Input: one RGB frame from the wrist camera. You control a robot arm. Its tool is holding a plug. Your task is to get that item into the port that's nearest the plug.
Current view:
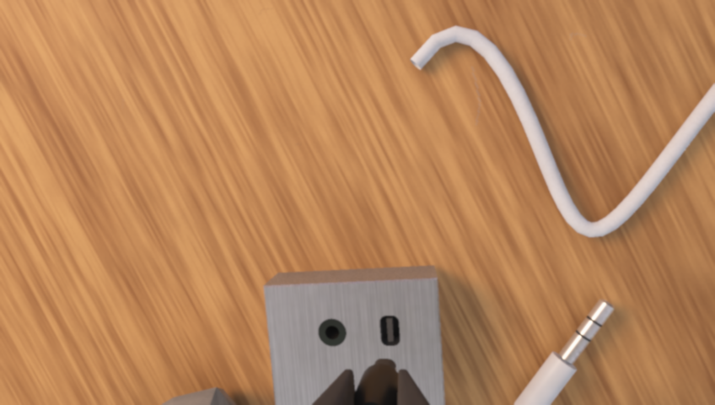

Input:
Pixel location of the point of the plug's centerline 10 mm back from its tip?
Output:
[381, 392]

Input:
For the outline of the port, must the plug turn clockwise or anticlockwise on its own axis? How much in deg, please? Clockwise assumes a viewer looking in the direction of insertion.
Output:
1° anticlockwise

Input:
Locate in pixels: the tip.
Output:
[385, 376]

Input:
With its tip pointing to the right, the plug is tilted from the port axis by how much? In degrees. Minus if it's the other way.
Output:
5

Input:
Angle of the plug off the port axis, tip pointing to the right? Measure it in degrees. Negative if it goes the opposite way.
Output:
5

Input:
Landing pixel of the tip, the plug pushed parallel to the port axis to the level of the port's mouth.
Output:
[390, 332]

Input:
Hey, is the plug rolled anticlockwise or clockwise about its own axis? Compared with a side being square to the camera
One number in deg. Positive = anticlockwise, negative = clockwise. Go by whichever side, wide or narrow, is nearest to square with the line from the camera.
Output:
19

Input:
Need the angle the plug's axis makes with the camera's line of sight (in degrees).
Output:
26

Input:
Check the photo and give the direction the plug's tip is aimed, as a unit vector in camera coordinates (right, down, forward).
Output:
[0.20, -0.07, 0.98]

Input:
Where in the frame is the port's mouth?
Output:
[389, 330]

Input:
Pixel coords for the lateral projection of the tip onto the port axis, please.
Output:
[385, 374]

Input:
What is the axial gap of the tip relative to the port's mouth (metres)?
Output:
0.0356
